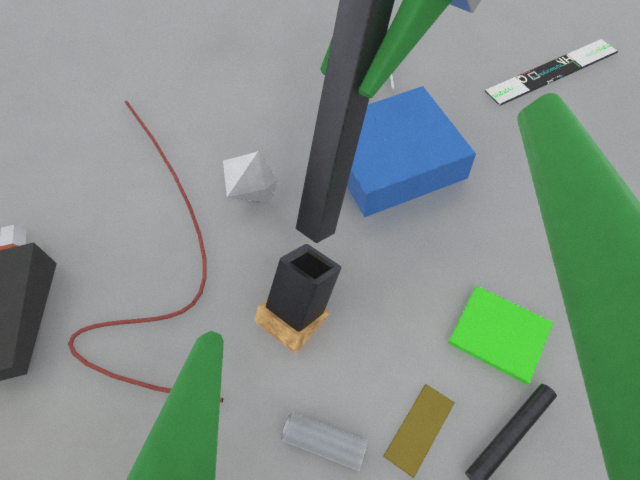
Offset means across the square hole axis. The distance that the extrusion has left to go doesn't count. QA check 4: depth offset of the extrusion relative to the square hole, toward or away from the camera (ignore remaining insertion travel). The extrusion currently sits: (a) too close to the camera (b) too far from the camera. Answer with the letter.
b

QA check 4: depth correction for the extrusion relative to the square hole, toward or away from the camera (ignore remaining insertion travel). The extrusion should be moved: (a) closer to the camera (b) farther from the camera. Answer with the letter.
a

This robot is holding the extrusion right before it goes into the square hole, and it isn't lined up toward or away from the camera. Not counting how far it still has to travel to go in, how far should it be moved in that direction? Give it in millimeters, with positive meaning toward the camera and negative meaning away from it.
+9 mm

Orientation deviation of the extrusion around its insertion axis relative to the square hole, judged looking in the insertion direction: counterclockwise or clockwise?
clockwise

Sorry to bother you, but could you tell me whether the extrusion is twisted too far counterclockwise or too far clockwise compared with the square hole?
Clockwise

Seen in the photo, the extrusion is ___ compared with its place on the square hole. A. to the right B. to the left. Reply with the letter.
B

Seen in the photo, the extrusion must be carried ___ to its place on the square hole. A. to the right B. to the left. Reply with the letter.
A

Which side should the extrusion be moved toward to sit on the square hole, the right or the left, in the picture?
right

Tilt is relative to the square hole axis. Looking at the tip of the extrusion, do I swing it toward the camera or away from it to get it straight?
Toward

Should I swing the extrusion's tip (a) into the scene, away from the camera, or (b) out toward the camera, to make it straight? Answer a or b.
b

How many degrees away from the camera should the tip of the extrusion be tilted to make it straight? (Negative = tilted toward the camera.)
-5°

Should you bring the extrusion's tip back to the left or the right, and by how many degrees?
The left, 5°

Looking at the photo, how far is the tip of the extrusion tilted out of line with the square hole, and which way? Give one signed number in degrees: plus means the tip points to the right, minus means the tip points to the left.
5°

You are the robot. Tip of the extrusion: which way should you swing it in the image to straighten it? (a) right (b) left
b
